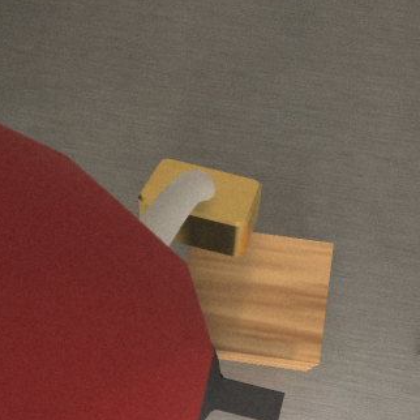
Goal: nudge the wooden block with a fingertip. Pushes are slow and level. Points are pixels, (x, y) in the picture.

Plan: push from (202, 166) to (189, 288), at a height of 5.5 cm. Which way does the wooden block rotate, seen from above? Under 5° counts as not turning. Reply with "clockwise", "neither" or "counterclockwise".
counterclockwise
